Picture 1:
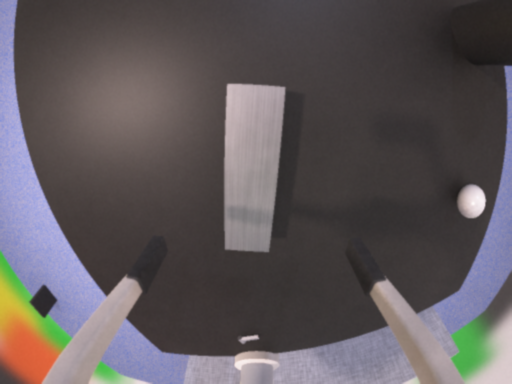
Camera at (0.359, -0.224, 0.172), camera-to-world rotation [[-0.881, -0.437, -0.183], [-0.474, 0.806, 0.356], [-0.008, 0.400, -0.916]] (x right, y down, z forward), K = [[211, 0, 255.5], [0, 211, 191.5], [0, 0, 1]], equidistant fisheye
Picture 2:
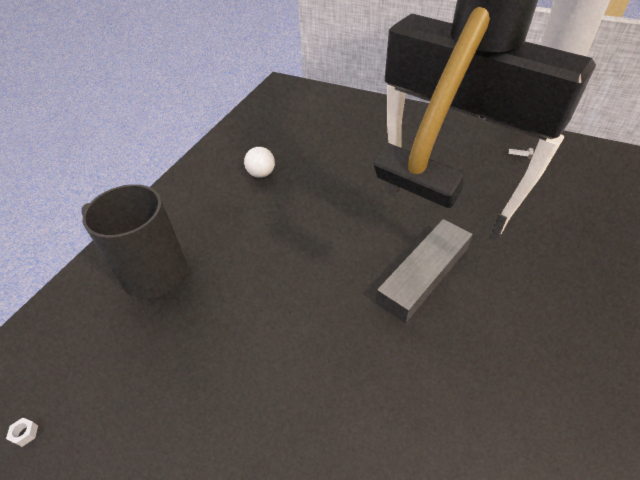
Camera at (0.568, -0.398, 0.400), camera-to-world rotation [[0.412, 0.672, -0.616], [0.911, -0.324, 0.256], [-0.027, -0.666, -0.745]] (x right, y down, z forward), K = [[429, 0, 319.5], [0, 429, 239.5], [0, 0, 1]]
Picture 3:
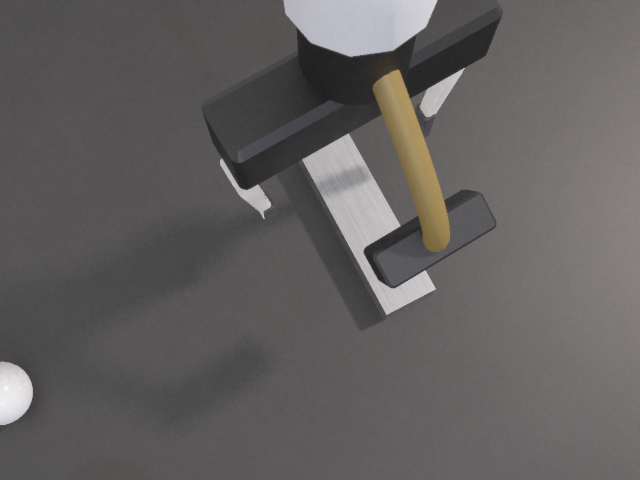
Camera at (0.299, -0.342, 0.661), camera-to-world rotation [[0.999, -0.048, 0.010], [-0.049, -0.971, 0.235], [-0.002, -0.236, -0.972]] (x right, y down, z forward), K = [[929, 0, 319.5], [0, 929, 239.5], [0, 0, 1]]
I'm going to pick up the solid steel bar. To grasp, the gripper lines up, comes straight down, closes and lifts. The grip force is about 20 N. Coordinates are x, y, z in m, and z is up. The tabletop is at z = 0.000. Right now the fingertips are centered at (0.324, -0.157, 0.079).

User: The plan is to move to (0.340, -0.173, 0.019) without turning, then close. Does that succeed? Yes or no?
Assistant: Yes

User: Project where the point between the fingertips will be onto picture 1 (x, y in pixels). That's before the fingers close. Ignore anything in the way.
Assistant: (249, 176)
